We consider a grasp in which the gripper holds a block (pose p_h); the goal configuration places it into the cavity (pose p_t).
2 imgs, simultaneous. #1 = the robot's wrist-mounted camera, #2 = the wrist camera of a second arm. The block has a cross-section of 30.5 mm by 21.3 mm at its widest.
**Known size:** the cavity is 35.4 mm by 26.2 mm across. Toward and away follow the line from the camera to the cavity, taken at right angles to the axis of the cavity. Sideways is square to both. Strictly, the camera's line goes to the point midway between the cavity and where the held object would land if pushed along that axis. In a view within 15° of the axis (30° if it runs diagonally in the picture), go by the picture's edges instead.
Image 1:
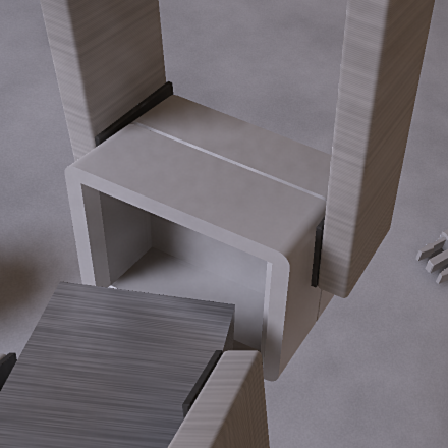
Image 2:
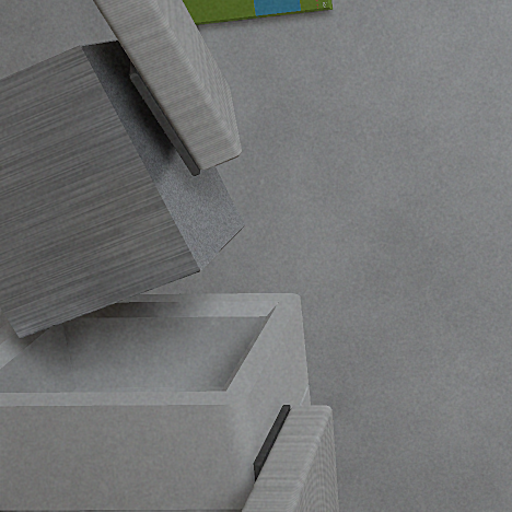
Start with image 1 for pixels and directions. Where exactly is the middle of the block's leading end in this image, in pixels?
(152, 329)

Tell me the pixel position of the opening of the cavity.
(176, 280)

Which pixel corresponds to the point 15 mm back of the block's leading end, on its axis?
(126, 397)

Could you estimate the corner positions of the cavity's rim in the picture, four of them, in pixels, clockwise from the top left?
(91, 195), (261, 266), (255, 358), (104, 291)

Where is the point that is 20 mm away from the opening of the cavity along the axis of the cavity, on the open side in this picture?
(105, 354)

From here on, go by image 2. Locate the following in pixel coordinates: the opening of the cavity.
(129, 341)

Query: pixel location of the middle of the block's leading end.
(140, 278)

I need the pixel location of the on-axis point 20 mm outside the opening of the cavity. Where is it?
(106, 217)

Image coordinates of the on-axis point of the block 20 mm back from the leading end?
(75, 163)

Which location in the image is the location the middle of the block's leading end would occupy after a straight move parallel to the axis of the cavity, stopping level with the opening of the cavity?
(147, 322)

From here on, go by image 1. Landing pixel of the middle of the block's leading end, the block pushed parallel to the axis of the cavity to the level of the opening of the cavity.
(176, 303)

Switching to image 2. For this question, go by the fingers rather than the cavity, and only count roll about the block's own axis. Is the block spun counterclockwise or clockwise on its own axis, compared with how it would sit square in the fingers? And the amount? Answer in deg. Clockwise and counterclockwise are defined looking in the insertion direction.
Clockwise, 12.7°

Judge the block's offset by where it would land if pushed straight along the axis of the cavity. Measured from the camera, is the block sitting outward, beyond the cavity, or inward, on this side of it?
Outward

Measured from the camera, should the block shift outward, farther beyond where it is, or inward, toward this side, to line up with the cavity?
Inward

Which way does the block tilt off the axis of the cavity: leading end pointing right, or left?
Right

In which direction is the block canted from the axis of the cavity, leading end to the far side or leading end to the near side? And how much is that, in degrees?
Near side, 10.0°

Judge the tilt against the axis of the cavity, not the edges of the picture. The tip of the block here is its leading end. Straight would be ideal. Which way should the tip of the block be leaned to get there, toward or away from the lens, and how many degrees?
Away from the lens, 10.0°

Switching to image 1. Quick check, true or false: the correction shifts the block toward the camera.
True

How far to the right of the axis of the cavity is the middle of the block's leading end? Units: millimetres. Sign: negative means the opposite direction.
3

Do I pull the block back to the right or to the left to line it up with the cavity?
left
